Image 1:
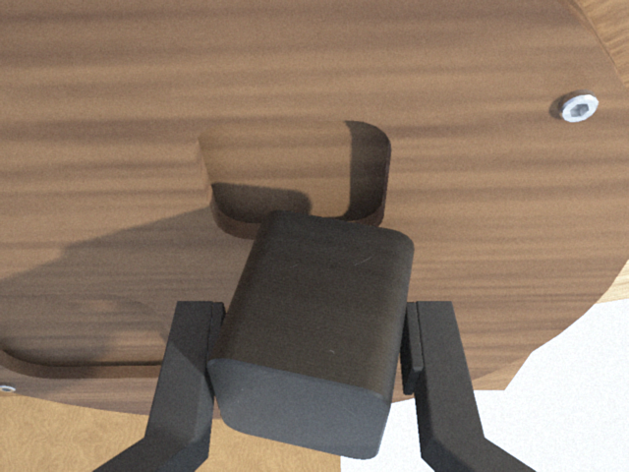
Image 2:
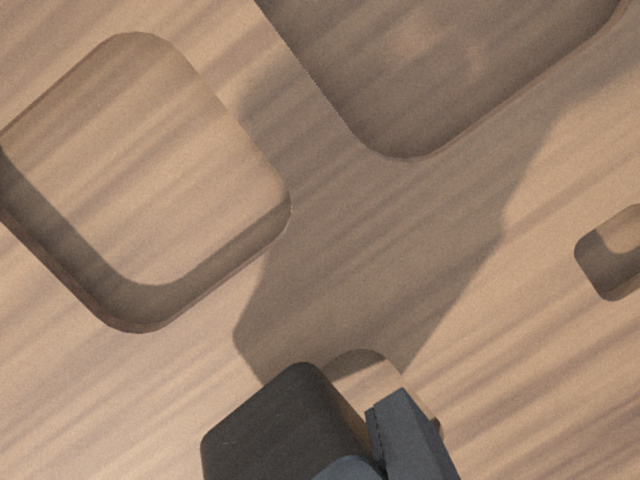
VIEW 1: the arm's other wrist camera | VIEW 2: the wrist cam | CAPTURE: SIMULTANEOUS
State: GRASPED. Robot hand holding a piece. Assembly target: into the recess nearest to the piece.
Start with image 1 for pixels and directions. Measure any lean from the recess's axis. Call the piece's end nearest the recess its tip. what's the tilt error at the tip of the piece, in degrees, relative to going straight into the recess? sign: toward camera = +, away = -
-5.8°
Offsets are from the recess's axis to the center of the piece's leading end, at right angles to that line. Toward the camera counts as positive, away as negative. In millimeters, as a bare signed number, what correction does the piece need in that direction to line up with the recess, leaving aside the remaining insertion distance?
14
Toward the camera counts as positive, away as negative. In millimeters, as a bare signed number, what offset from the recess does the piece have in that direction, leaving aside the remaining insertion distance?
-14
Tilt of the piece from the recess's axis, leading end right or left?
Right
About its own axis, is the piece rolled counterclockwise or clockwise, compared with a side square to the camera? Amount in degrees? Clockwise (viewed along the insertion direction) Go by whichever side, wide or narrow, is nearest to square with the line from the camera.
Counterclockwise, 6.4°
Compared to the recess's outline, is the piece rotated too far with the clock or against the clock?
with
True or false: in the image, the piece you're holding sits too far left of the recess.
False
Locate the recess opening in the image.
[295, 188]
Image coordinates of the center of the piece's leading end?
[335, 266]
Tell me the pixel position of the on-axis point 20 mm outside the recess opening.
[294, 268]
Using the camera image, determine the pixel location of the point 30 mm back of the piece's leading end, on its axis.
[303, 390]
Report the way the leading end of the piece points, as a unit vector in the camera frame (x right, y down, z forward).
[0.22, -0.75, 0.63]
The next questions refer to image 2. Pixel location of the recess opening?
[350, 432]
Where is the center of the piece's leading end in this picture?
[290, 442]
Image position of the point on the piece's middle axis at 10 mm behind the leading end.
[300, 469]
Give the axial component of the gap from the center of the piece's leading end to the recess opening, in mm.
11 mm
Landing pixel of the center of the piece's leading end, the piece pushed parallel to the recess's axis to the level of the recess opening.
[291, 413]
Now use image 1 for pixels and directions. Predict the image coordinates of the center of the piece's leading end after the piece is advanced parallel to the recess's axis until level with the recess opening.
[334, 225]
